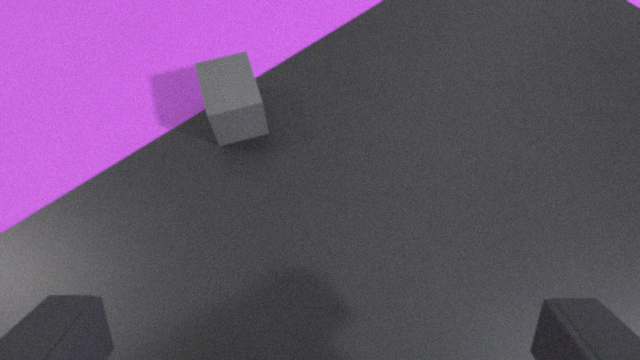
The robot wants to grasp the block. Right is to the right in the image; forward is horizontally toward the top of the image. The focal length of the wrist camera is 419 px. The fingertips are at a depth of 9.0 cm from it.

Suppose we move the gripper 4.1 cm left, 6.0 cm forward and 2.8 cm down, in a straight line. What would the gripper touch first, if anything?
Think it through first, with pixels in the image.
Path of the gripper's tip: (321, 323) to (200, 151)
Height above the table: 4.8 cm to 2.0 cm
Nothing is in the way.
Answer: Nothing

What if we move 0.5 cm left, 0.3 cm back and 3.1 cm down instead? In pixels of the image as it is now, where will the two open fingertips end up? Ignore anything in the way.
(139, 349) and (468, 351)

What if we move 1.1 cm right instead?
(160, 322) and (587, 325)

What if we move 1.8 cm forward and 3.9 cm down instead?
(176, 281) and (466, 283)

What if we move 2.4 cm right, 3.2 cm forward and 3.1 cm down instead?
(251, 232) and (542, 234)

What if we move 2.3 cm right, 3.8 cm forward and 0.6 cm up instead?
(225, 155) and (603, 156)

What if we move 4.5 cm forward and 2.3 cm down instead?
(174, 182) and (468, 183)
